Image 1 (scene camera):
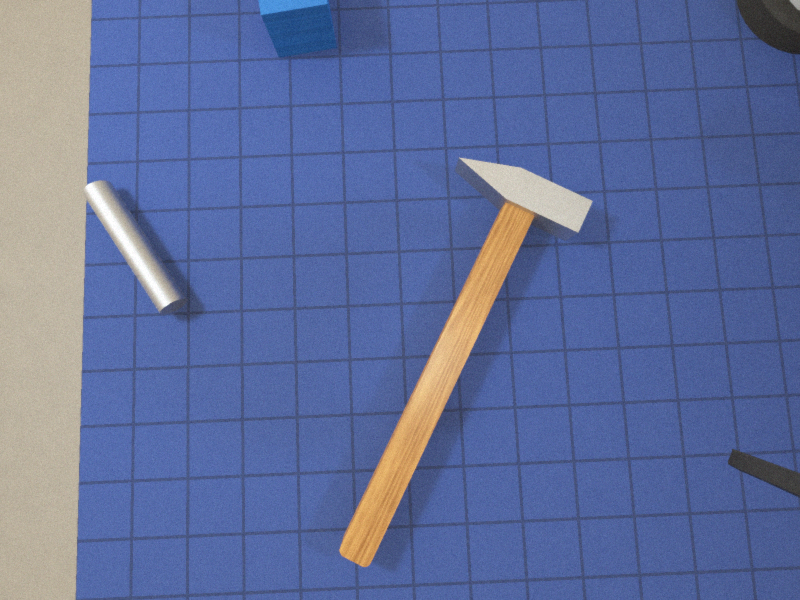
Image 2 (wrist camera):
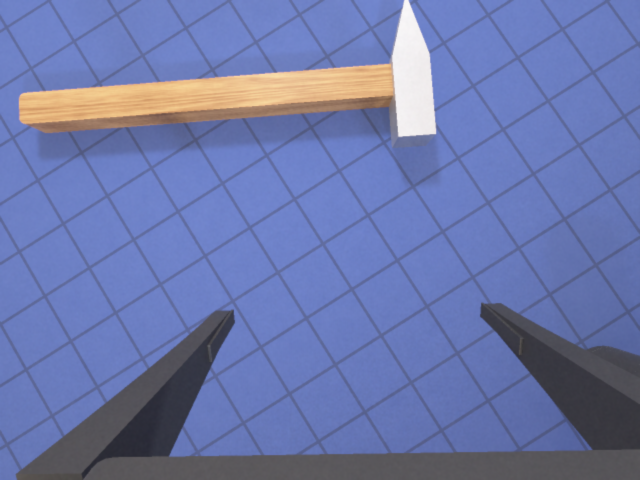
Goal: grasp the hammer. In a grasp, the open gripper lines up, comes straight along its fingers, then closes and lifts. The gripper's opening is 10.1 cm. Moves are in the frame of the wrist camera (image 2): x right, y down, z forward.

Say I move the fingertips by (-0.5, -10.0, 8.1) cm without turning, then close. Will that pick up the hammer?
No.

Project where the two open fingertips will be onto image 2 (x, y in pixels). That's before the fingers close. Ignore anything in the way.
(258, 134) and (414, 127)

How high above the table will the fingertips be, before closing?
0.9 cm
